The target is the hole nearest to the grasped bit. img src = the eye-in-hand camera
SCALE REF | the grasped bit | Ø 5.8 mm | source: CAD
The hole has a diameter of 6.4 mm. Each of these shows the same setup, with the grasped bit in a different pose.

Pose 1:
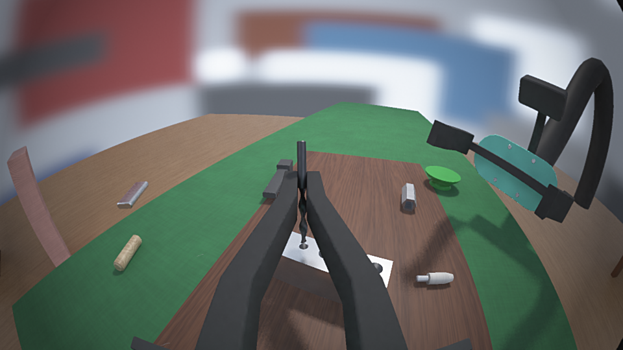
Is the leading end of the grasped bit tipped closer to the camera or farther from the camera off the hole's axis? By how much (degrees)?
Closer, 19 degrees
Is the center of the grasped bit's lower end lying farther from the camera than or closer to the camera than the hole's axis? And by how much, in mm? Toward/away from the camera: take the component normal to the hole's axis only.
Closer, 5.8 mm
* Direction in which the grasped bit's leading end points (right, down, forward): [0.02, 0.99, 0.11]
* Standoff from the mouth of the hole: 9.3 mm

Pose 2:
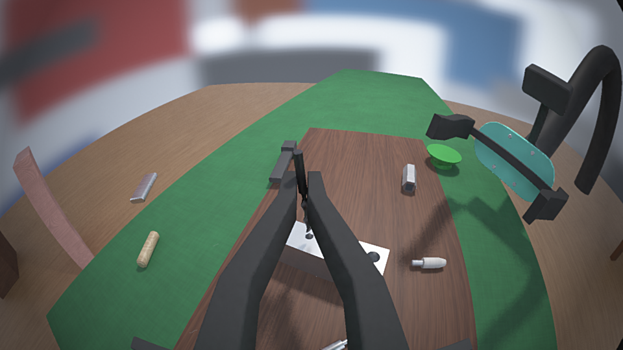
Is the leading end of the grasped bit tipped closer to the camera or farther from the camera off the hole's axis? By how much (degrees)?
0 degrees
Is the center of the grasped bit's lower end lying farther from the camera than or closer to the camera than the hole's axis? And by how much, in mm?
Closer, 3.9 mm
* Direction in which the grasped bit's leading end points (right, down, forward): [0.10, 0.83, 0.55]
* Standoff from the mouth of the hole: 11.6 mm

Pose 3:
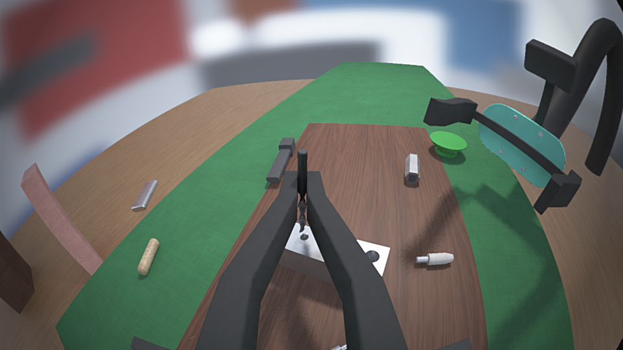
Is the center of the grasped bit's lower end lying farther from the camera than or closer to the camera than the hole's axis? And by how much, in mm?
Farther, 2.2 mm
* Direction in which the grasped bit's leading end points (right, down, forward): [-0.02, 0.83, 0.56]
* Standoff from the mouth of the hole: 5.5 mm

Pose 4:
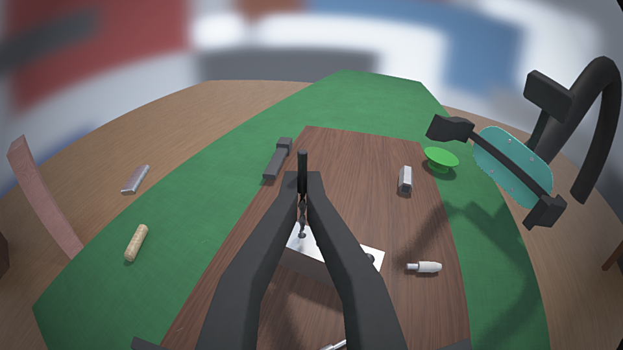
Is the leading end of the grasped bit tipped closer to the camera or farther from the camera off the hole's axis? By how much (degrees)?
0 degrees
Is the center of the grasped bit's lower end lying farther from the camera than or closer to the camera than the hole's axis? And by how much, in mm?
0.0 mm
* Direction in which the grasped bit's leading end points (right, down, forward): [-0.02, 0.83, 0.56]
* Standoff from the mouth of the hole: 5.7 mm

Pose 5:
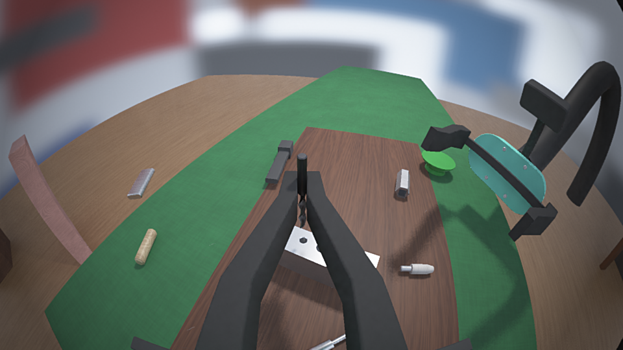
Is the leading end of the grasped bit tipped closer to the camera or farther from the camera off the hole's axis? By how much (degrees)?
Farther, 6 degrees
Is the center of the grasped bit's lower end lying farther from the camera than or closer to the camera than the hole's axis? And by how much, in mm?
Closer, 0.9 mm
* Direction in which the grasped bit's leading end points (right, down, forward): [-0.01, 0.75, 0.66]
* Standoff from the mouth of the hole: 19.2 mm

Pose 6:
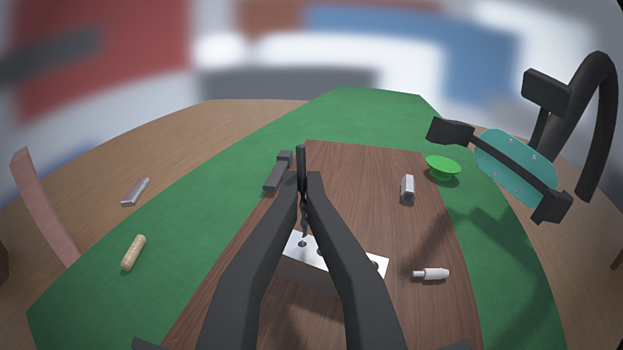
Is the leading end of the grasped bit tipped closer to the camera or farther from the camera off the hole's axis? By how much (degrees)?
Closer, 6 degrees
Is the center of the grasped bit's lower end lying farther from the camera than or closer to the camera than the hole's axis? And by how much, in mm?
Farther, 0.7 mm
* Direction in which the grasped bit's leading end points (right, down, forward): [0.04, 0.92, 0.39]
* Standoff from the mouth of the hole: 7.5 mm

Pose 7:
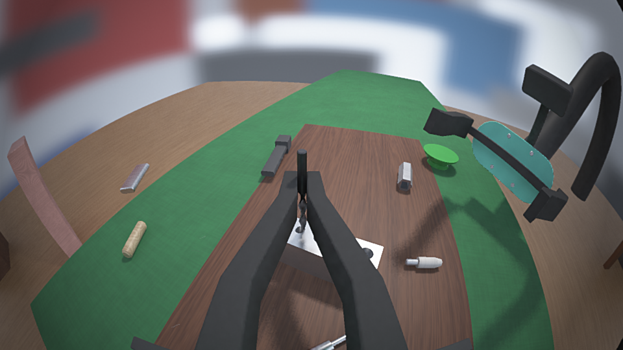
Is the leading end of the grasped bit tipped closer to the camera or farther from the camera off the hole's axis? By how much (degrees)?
0 degrees
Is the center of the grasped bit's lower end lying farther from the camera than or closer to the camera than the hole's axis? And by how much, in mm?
Closer, 2.2 mm
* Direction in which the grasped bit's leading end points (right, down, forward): [0.00, 0.83, 0.55]
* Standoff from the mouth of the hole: 1.6 mm

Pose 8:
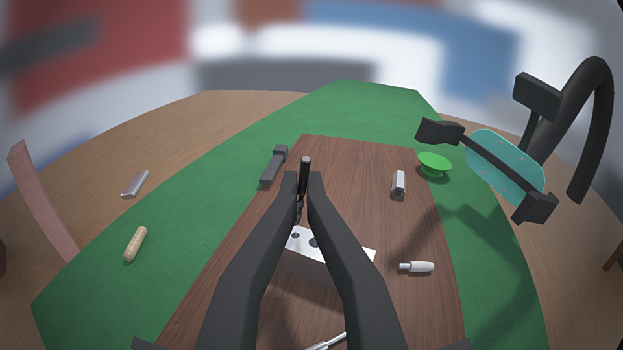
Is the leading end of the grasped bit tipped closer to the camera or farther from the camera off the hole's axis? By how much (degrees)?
Farther, 14 degrees
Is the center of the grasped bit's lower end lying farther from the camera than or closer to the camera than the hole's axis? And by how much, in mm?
Farther, 2.9 mm
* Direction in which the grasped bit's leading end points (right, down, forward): [-0.10, 0.70, 0.71]
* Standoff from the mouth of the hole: 10.3 mm
